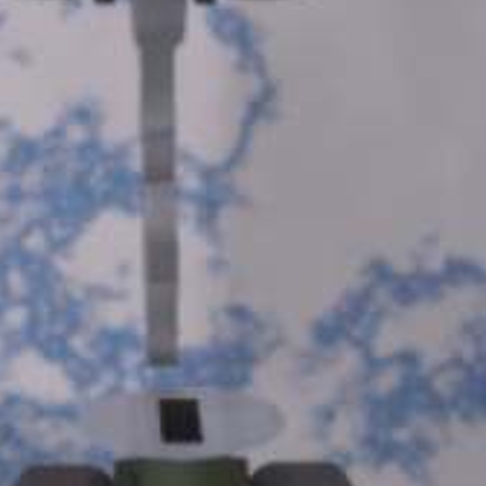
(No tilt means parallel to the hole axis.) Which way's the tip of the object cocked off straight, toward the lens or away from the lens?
Away

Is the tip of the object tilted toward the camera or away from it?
away

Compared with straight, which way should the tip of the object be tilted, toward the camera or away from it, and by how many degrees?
Toward the camera, 3°

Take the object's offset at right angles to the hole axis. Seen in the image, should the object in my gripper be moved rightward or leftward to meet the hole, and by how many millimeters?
Rightward, 1.2 mm

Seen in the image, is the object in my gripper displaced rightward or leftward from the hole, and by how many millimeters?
Leftward, 1.2 mm

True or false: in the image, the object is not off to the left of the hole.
False

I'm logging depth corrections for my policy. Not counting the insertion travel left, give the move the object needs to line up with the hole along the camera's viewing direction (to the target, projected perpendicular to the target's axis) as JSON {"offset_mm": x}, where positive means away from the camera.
{"offset_mm": -10.1}
